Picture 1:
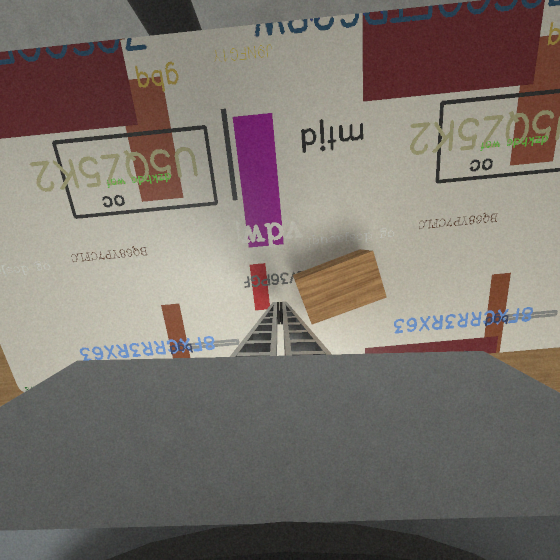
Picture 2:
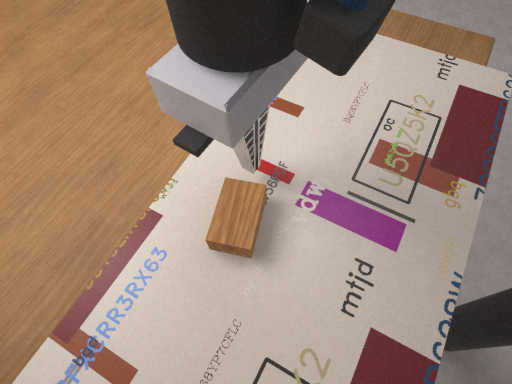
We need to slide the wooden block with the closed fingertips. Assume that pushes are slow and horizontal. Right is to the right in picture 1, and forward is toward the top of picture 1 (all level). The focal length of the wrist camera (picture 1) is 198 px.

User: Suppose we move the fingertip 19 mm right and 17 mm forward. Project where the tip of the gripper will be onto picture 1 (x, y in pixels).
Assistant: (303, 288)

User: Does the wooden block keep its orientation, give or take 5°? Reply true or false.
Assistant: false
